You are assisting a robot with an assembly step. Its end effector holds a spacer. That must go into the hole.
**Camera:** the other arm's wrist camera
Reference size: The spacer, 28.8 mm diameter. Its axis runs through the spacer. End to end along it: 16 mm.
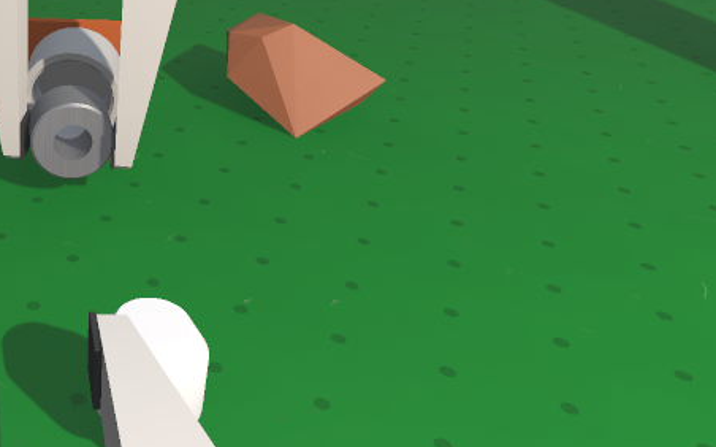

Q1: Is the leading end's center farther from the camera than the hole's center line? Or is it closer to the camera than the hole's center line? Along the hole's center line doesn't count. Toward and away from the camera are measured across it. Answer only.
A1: Farther
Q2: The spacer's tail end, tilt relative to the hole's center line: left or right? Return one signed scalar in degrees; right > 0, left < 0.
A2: 9
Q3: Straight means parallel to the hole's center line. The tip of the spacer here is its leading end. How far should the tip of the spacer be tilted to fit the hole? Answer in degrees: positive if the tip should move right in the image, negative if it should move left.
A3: +9°
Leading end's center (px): (68, 122)
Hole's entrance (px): (70, 100)
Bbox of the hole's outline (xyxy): [30, 63, 110, 136]
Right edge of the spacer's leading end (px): (108, 126)
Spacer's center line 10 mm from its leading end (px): (71, 134)
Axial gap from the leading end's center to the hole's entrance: 12.6 mm
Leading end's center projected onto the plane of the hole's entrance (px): (71, 108)
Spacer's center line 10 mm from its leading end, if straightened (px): (66, 134)
